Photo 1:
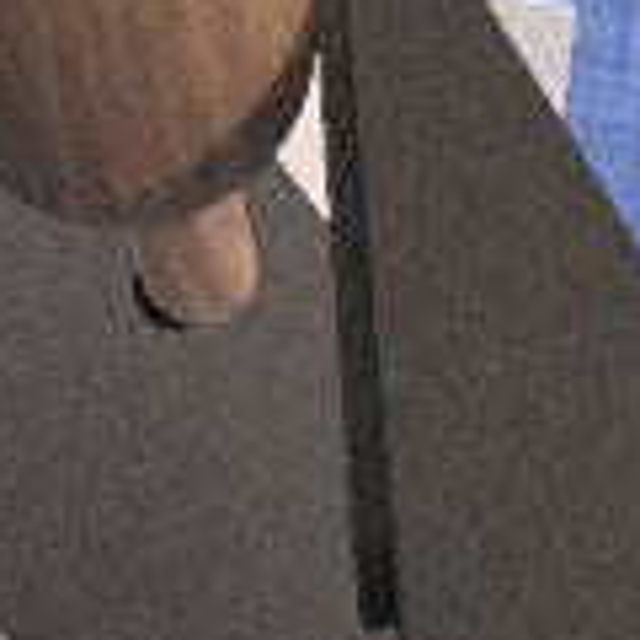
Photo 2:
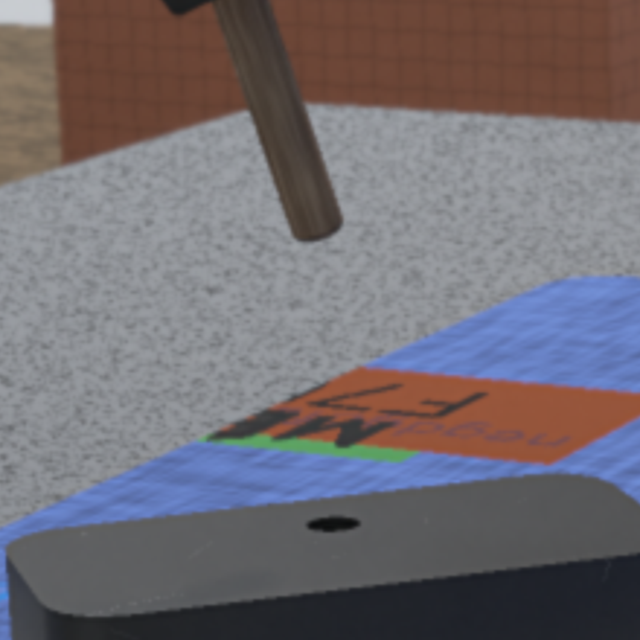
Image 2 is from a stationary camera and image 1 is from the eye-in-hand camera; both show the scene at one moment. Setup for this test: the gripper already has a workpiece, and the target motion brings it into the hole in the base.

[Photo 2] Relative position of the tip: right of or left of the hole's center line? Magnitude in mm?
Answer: 0.0 mm
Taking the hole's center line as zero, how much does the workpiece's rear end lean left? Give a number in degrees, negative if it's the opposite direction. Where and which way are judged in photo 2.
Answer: 16
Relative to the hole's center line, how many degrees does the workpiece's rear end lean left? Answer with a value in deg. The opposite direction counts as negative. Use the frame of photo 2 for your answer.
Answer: 16
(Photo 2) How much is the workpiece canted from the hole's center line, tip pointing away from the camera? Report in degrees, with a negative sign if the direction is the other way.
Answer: 2
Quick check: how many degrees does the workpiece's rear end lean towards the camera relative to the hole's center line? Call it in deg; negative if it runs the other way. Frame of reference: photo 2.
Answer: 2
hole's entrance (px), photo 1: (176, 286)
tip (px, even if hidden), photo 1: (201, 273)
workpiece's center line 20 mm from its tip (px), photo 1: (165, 165)
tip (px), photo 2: (320, 235)
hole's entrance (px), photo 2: (333, 524)
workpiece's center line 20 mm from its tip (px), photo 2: (269, 86)
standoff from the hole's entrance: 37.7 mm
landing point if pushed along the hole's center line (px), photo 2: (333, 524)
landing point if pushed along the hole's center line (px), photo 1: (176, 286)
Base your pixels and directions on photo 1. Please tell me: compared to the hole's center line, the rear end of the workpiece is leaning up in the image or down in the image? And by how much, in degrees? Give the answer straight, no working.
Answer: 14° up
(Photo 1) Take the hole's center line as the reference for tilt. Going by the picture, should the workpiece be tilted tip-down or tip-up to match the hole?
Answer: tip-up
